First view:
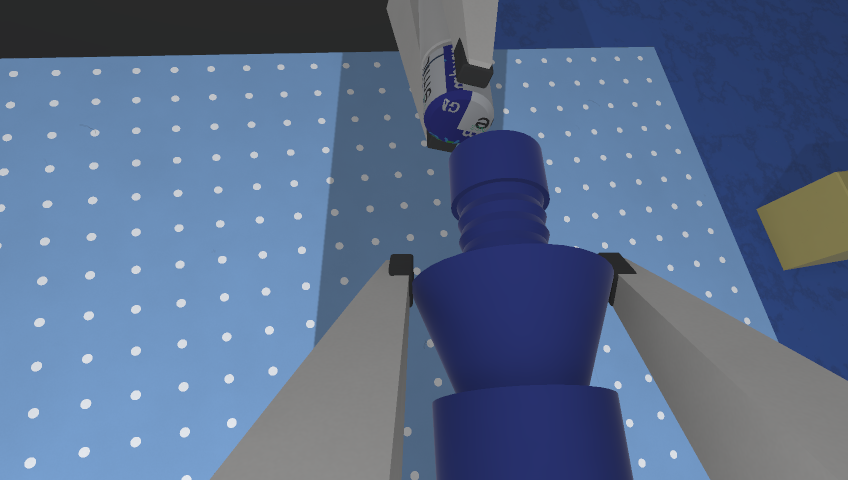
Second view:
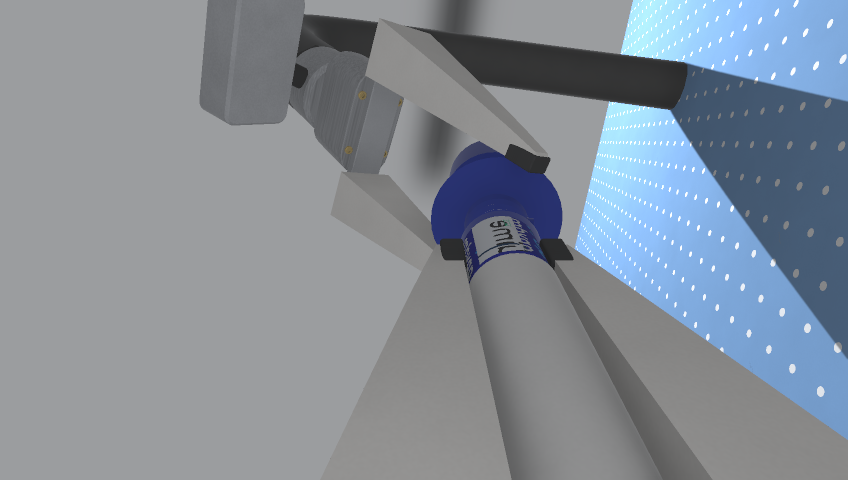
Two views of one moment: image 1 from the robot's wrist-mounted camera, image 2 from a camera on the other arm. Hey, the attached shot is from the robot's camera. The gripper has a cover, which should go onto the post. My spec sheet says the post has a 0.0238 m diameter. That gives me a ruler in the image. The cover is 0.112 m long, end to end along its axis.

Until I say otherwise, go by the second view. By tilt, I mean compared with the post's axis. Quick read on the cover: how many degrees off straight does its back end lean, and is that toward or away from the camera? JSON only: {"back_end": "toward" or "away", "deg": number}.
{"back_end": "away", "deg": 3}
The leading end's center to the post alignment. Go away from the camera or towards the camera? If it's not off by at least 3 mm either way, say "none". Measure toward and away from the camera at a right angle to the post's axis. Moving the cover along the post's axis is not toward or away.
towards
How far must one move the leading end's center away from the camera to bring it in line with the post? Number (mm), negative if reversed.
-14.3
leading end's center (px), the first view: (494, 160)
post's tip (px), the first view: (459, 122)
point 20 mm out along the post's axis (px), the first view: (463, 168)
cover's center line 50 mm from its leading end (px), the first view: (510, 300)
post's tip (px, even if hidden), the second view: (498, 247)
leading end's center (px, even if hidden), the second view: (503, 269)
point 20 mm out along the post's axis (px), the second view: (490, 223)
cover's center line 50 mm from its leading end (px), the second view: (495, 218)
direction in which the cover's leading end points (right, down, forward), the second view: [-0.08, 0.41, -0.91]
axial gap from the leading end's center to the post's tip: 9.8 mm
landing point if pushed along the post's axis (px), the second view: (507, 284)
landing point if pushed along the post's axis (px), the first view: (491, 139)
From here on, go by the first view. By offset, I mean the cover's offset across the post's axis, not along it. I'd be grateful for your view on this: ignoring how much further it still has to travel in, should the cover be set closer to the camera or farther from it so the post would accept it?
closer
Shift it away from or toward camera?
Toward
